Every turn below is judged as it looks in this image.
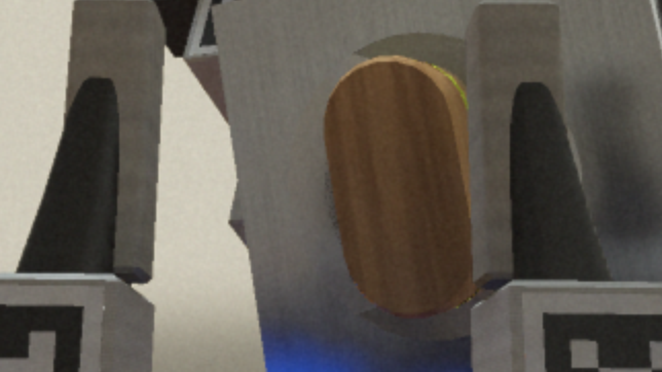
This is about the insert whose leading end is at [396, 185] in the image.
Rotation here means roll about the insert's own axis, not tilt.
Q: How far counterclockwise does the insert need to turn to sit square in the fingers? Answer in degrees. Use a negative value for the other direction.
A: -6
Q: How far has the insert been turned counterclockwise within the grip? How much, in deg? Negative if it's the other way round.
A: 6
